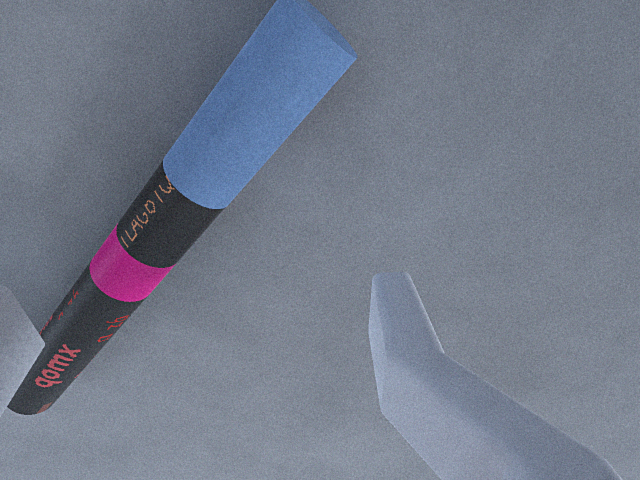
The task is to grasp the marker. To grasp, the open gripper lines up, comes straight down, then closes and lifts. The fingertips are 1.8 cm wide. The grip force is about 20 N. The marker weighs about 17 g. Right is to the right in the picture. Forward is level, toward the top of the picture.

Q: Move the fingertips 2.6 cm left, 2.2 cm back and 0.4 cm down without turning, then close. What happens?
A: The fingers miss it, and close on air.
